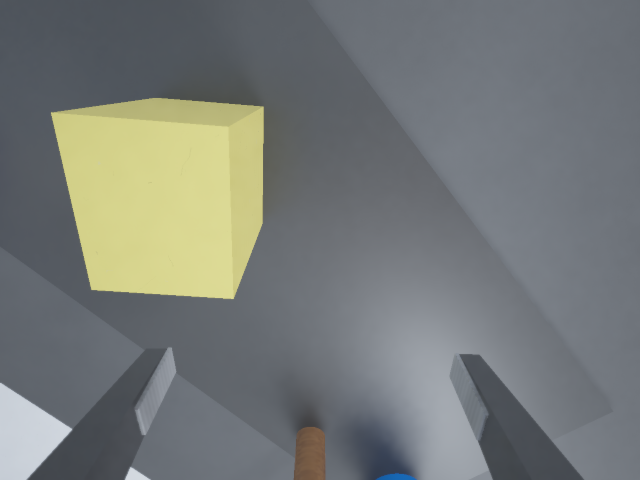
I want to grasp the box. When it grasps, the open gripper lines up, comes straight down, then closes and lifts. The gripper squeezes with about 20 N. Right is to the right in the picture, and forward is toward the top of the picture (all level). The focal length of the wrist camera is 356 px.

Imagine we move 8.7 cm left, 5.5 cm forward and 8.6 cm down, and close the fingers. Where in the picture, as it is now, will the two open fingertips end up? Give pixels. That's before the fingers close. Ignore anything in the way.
(32, 129) and (216, 133)

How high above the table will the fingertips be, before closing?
6.3 cm

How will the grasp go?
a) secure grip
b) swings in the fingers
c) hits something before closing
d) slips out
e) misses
c

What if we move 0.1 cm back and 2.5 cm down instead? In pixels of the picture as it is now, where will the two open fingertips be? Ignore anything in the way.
(200, 312) and (429, 317)

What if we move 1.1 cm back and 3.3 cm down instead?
(209, 319) and (419, 323)

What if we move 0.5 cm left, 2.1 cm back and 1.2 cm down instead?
(182, 381) and (417, 385)

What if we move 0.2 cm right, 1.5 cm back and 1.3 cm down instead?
(202, 365) and (439, 369)
